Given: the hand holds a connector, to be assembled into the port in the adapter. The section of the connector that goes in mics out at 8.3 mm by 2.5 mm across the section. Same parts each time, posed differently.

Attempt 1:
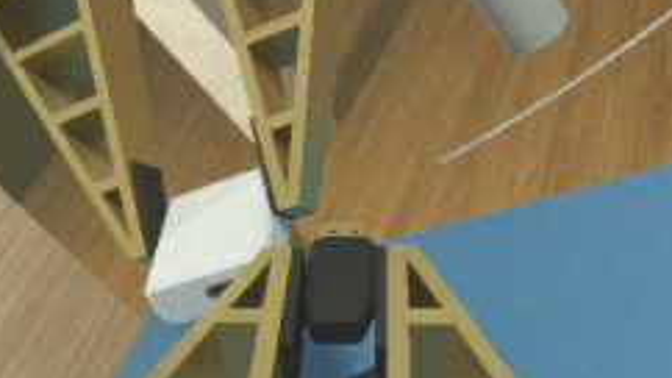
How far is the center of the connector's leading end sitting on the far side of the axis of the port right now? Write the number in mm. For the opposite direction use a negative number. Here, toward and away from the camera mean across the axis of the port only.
-27.3

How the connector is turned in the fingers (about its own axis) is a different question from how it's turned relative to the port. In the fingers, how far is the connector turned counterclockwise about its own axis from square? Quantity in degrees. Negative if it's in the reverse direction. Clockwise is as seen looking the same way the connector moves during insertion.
0

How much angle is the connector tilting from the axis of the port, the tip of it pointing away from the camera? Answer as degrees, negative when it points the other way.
+7

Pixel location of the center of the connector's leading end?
[344, 227]

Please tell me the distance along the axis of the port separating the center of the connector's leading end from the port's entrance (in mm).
9.2 mm

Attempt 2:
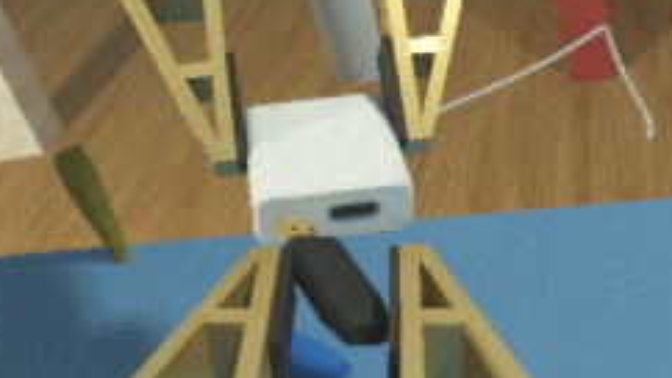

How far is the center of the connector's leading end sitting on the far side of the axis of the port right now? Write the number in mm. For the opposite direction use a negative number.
-2.8

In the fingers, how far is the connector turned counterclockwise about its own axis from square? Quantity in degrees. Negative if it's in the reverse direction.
-29

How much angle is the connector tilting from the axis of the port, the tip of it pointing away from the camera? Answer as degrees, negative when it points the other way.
-5

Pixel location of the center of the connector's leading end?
[292, 223]

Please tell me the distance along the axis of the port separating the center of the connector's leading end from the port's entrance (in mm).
3.5 mm
